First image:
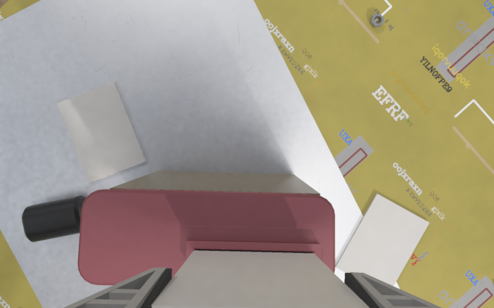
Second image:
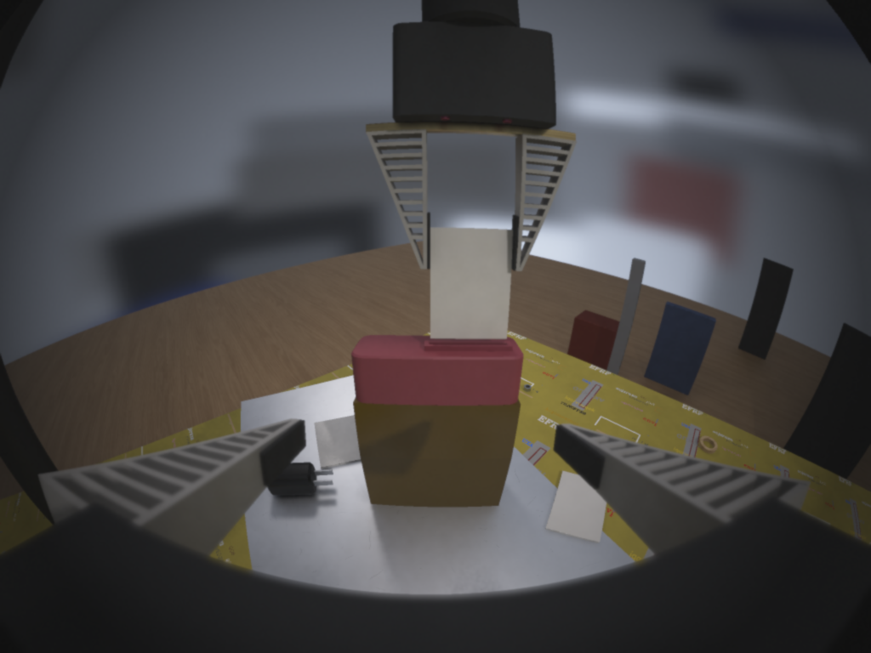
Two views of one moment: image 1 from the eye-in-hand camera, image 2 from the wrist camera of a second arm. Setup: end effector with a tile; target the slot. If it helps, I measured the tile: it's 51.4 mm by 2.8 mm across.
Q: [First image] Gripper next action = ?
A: It's lined up and straight, so slide it straight in.
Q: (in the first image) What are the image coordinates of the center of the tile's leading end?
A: (253, 255)
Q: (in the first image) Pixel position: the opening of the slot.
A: (253, 254)
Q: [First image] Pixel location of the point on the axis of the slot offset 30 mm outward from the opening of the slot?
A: (255, 270)
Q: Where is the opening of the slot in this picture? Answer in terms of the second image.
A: (468, 343)
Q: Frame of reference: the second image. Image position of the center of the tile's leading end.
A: (468, 338)
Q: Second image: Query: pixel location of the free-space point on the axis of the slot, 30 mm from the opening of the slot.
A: (470, 299)
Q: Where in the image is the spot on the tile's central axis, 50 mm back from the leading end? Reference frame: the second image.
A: (471, 263)
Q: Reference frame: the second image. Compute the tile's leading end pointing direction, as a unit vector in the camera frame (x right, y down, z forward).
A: [0.00, 0.95, 0.31]
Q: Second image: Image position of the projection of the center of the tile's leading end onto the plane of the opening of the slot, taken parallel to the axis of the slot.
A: (468, 343)
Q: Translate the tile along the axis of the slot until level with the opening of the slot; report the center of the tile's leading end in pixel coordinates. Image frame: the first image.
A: (253, 253)
